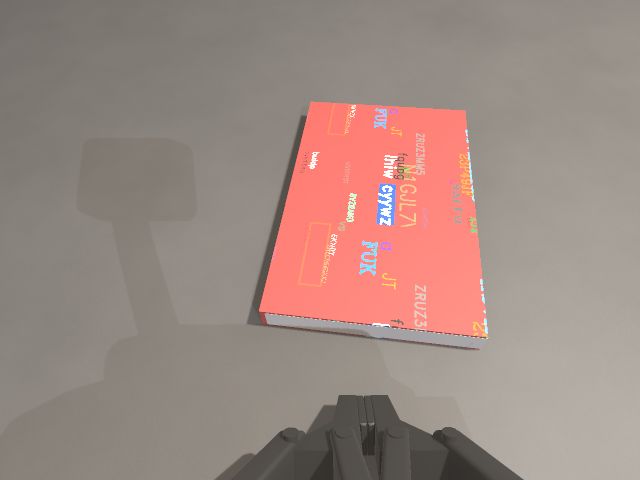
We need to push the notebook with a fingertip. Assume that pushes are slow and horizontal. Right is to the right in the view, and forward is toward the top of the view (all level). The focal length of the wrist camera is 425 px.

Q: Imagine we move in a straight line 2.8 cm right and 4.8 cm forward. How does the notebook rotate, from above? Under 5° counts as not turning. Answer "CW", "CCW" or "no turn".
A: CCW

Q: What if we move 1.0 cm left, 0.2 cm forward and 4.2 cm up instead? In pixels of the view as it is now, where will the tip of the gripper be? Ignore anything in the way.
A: [334, 360]
